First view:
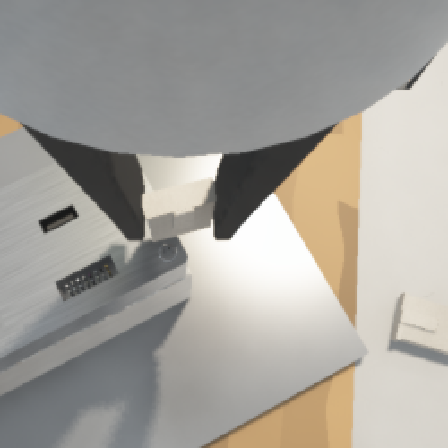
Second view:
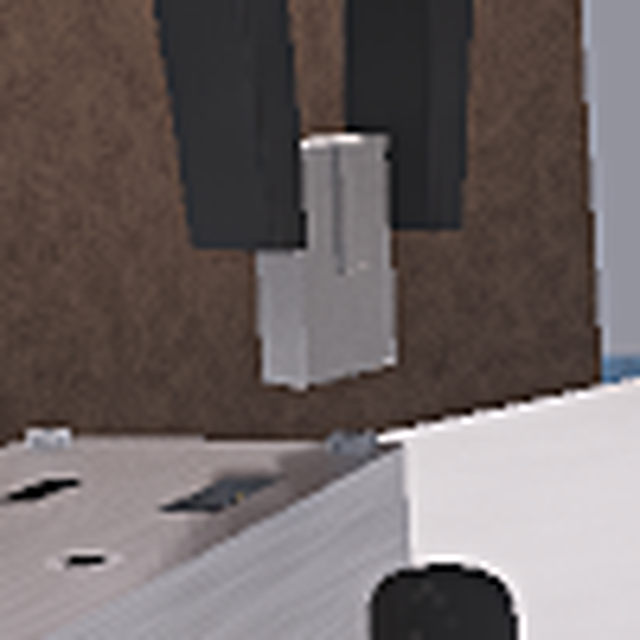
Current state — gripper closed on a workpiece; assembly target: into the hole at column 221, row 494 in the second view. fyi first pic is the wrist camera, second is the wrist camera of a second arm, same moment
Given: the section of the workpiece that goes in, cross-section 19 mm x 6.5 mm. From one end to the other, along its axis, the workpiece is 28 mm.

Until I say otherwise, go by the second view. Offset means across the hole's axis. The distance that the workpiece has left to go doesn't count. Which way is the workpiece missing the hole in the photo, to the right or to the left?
It's missing it to the right.

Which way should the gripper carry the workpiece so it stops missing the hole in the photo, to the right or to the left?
It should carry it to the left.

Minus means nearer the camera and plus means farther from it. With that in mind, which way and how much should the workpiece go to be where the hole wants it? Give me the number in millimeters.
-30.5 mm

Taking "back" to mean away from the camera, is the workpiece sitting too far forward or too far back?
too far back

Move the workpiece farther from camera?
No
